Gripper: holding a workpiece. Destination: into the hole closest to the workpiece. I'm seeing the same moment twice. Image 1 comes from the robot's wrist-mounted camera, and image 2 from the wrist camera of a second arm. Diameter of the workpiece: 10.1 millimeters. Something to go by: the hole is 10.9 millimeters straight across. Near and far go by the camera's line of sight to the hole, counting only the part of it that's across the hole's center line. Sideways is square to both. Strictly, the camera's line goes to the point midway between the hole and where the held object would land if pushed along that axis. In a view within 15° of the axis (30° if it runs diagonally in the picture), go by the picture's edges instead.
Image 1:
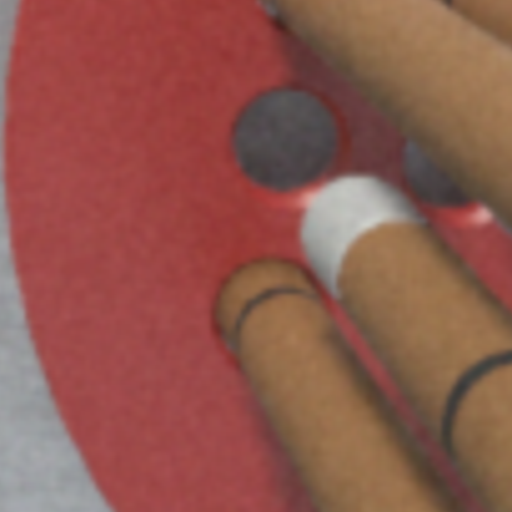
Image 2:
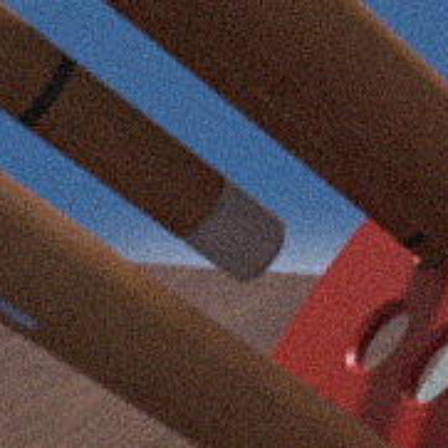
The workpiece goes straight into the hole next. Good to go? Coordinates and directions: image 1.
Yes. It's lined up and straight, so push it straight in.
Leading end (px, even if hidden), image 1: (355, 230)
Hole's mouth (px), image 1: (290, 146)
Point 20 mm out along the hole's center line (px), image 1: (353, 222)
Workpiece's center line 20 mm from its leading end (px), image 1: (440, 333)
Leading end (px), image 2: (264, 255)
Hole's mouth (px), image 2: (377, 336)
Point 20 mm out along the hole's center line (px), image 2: (269, 255)
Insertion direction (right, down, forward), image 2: [0.72, 0.50, 0.48]
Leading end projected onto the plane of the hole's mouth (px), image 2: (375, 338)
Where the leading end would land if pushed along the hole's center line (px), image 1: (290, 150)
